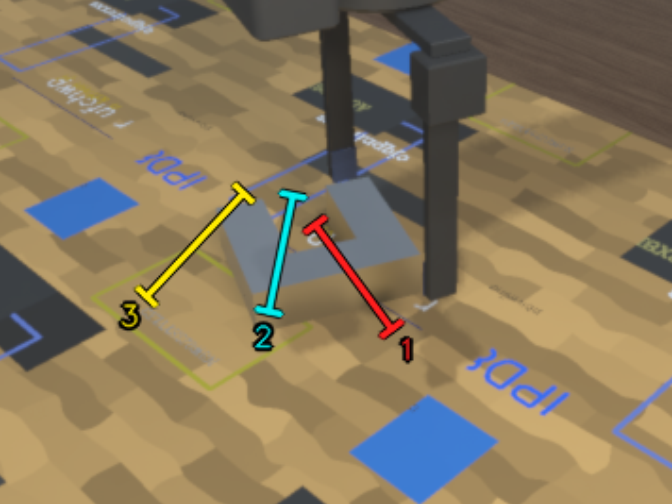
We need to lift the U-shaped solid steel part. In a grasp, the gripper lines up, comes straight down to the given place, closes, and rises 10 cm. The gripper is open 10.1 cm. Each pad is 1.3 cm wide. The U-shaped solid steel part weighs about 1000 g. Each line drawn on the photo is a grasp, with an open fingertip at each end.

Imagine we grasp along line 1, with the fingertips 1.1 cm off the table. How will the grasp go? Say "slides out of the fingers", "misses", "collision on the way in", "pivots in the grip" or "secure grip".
secure grip
